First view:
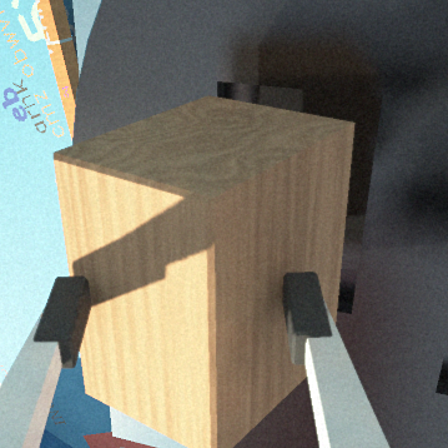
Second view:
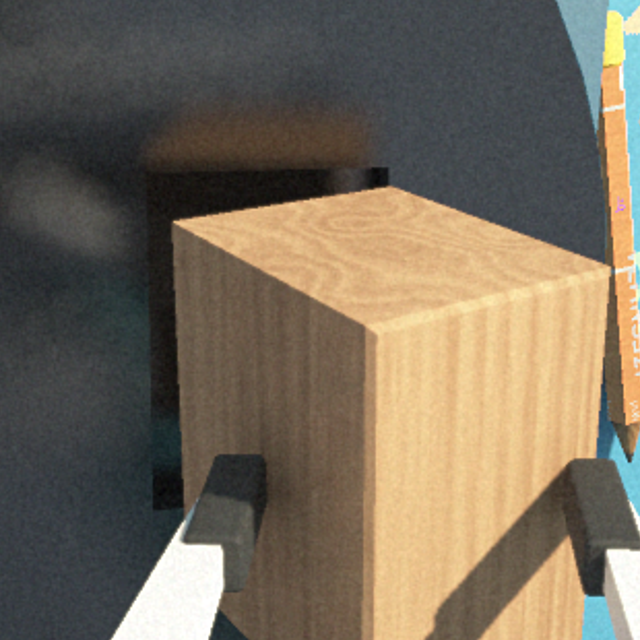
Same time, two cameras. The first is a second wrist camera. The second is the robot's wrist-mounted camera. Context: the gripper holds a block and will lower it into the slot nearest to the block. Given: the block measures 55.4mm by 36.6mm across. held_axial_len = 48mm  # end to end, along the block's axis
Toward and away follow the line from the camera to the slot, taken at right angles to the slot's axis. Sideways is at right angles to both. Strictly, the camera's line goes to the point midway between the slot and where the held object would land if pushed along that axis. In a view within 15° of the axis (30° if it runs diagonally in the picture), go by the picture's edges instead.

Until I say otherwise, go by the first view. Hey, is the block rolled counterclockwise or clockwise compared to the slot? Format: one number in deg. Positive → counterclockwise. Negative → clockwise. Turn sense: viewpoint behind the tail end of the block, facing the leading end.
2
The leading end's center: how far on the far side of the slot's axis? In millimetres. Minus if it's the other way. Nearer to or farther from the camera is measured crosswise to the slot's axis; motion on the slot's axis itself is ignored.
-0.5
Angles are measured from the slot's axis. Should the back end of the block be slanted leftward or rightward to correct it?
It should be slanted rightward.
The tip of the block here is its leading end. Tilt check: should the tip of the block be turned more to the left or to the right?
left
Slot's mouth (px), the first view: (288, 204)
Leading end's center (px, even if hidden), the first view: (275, 225)
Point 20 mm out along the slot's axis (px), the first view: (268, 239)
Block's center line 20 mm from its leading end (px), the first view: (224, 258)
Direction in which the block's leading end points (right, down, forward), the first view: [0.61, -0.43, 0.67]
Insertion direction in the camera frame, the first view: [0.32, -0.51, 0.80]
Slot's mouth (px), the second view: (270, 341)
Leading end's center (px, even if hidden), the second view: (287, 376)
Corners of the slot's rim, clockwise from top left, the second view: (146, 172), (389, 167), (376, 485), (152, 511)
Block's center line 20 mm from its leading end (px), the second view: (361, 424)
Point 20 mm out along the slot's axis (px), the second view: (296, 388)
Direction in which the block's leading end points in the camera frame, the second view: [-0.61, -0.25, 0.75]
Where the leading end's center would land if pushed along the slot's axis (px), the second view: (270, 344)
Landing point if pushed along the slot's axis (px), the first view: (288, 202)
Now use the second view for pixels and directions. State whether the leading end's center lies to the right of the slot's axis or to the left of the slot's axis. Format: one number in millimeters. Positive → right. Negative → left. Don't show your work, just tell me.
-0.3
